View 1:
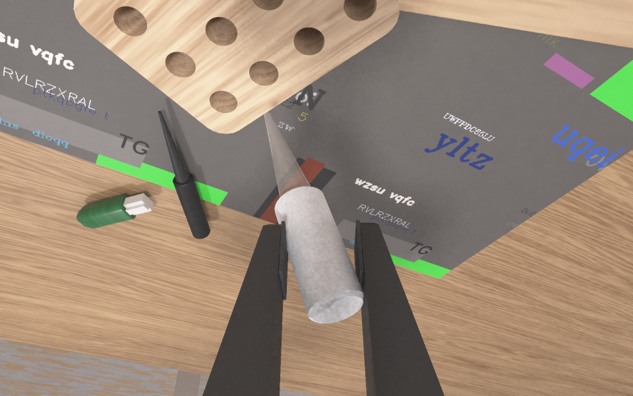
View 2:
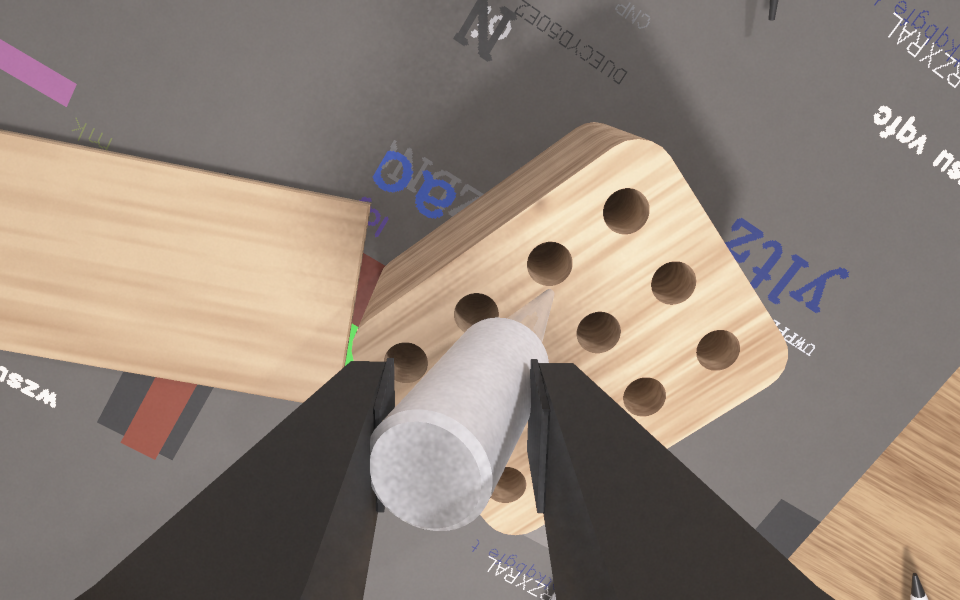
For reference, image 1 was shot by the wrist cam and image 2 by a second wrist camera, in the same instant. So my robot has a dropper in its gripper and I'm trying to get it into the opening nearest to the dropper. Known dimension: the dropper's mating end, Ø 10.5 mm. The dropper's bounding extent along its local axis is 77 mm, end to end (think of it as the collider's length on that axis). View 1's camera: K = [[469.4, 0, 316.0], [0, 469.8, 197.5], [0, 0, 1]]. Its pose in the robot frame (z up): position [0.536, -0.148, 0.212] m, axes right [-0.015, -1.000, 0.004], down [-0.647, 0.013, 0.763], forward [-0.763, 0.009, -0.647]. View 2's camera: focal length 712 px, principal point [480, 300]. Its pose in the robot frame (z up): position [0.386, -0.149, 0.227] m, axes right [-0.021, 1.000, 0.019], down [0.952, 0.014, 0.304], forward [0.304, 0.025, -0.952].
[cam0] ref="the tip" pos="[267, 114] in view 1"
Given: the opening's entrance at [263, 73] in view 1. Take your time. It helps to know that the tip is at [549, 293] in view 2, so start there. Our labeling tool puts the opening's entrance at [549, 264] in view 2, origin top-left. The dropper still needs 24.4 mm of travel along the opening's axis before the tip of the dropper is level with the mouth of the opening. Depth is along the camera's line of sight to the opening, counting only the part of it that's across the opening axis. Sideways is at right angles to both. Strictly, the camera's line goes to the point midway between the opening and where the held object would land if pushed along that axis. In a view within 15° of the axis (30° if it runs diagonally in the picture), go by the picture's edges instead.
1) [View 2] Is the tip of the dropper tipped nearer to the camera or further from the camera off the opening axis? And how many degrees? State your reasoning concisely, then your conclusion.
Tip at [549, 293]
50 mm back along its center line: [487, 383]
If it were straight, that would be at [588, 396]
The difference has a component of 42.2 px nearer to the camera
At about 6.29 px/mm, that's 42.2 / 6.29 = 6.7 mm
Its rear end leans asin(6.7 / 50) = 8° that way, so its tip points further from the camera
Final answer: Further, 8 deg

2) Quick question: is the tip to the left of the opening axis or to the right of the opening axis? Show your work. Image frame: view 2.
Tip at [549, 293], opening at [549, 264]
Gap along the axis ≈ 24.4 mm
Pushed straight in, it lands at [538, 264]
Its miss has a component of 10.7 px to the left
Scale that way ≈ 4.12 px/mm
Offset = 10.7 / 4.12 = 2.6 mm
Final answer: Left

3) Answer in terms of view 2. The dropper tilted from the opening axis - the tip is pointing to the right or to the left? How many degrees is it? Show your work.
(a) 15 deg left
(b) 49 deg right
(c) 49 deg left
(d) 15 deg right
Tip at [549, 293]
50 mm back along its center line: [487, 383]
If it were straight, that would be at [588, 396]
The difference has a component of 88.2 px to the left
At about 6.86 px/mm, that's 88.2 / 6.86 = 12.9 mm
Its rear end leans asin(12.9 / 50) = 15° that way, so its tip points to the right
Final answer: d
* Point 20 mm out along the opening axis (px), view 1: [260, 107]
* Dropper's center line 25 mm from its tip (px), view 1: [285, 164]
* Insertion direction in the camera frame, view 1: [0.00, -0.76, 0.65]
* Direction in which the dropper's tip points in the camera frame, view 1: [-0.29, -0.74, 0.61]
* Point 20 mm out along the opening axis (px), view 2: [560, 287]
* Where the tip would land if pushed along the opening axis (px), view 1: [271, 73]
